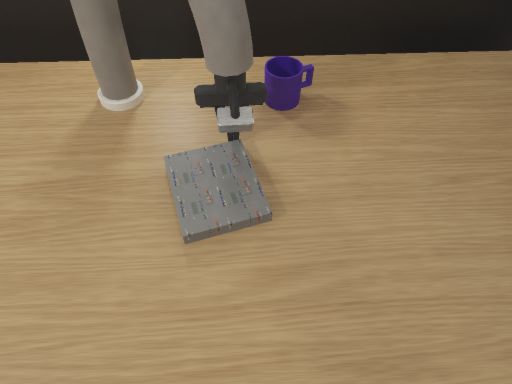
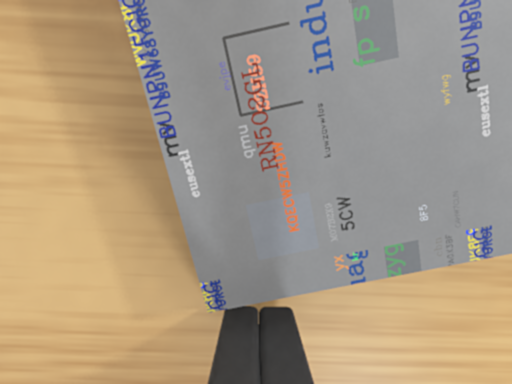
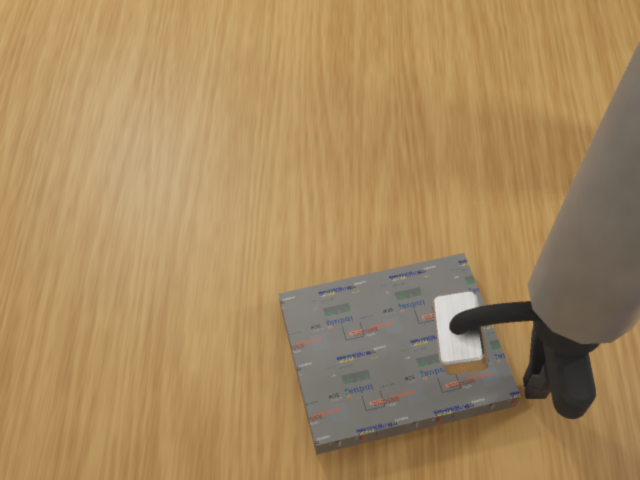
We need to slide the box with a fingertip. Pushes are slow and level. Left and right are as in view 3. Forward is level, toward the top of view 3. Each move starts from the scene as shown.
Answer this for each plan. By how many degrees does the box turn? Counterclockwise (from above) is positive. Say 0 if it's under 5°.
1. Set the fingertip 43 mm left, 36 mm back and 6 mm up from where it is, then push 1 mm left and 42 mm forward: 15
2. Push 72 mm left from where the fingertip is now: -15
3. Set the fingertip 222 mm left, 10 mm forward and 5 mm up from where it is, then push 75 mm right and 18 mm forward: 0
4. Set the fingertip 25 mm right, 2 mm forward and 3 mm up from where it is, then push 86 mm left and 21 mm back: -18
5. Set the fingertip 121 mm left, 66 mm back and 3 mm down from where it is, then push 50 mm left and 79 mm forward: -32
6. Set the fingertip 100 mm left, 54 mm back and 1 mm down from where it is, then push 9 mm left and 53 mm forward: 0
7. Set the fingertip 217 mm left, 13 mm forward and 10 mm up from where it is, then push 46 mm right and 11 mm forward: 0
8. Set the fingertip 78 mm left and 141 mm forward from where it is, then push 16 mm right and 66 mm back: -20
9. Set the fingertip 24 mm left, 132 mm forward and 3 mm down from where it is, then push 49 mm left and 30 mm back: 7
